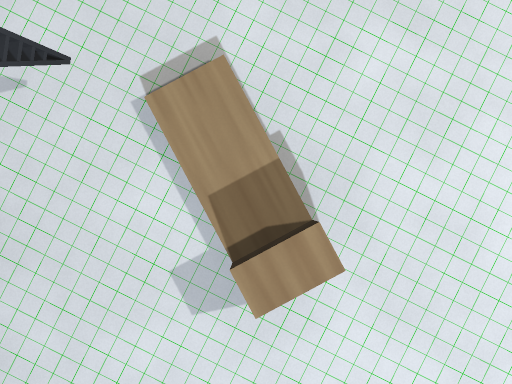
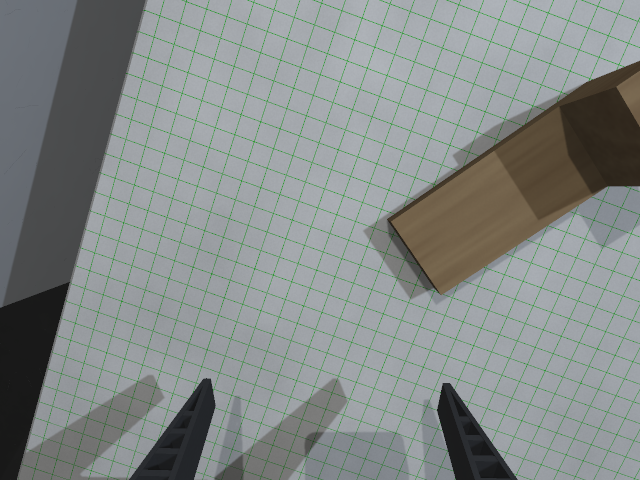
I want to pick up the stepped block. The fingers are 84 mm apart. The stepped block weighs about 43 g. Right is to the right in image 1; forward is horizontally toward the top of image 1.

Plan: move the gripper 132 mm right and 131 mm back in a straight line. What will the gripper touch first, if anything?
The stepped block
